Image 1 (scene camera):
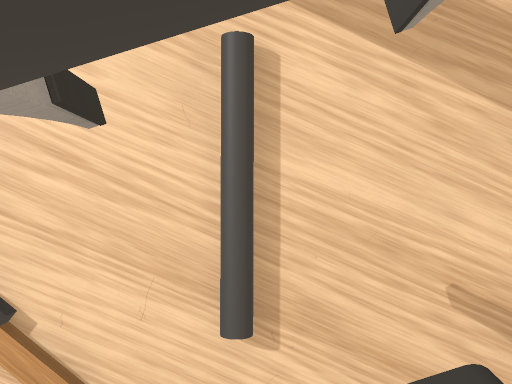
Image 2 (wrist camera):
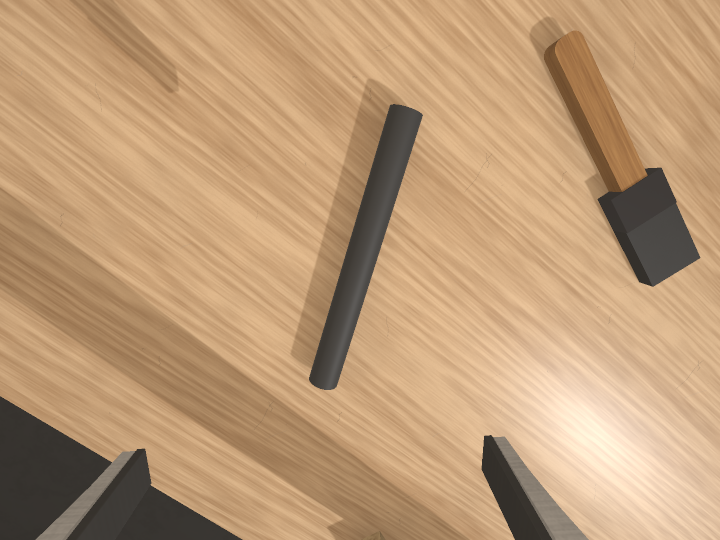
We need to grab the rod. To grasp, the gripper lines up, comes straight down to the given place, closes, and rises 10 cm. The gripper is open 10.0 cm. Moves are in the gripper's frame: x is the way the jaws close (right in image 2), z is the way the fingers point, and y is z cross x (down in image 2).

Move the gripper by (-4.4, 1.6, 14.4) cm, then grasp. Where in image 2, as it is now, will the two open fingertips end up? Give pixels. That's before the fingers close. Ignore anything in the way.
(198, 328) and (342, 324)

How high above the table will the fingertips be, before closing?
0.3 cm

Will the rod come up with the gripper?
No.

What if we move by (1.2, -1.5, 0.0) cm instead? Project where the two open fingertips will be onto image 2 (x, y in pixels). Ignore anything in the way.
(183, 419) and (524, 407)

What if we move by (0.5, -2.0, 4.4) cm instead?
(211, 339) and (457, 332)

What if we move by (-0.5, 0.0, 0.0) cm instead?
(131, 466) and (465, 452)

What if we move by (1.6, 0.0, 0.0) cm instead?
(204, 464) and (535, 450)
